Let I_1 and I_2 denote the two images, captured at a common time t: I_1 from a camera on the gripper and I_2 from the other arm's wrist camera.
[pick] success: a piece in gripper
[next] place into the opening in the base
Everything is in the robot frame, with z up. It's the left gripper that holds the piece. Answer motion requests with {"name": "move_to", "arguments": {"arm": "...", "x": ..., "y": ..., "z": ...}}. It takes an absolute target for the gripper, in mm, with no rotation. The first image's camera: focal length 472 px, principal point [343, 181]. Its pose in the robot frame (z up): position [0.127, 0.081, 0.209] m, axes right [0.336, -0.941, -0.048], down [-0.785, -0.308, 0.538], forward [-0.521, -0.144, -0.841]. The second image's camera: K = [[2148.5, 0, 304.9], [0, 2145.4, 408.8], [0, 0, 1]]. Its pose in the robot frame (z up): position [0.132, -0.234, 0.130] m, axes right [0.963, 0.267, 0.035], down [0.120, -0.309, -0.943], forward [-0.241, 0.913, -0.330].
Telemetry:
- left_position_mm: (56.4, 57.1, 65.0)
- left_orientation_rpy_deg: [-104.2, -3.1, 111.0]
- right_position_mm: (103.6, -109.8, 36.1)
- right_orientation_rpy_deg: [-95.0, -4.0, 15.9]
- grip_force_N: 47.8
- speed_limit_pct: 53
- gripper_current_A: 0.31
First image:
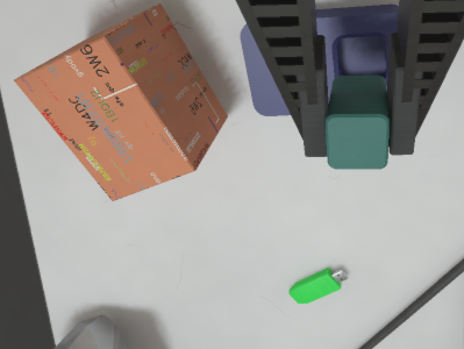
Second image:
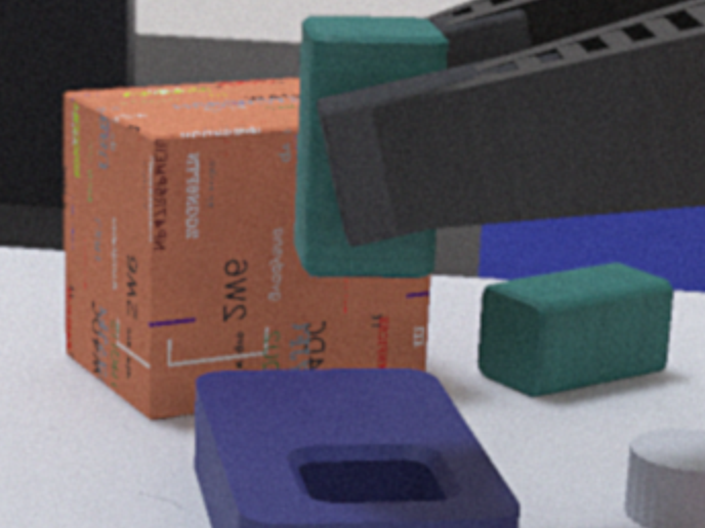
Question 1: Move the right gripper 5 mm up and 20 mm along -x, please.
{"name": "move_to", "arguments": {"arm": "right", "x": 83.6, "y": -109.8, "z": 41.1}}
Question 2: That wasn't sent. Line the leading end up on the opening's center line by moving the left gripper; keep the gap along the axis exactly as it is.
{"name": "move_to", "arguments": {"arm": "left", "x": 59.2, "y": 57.7, "z": 65.0}}
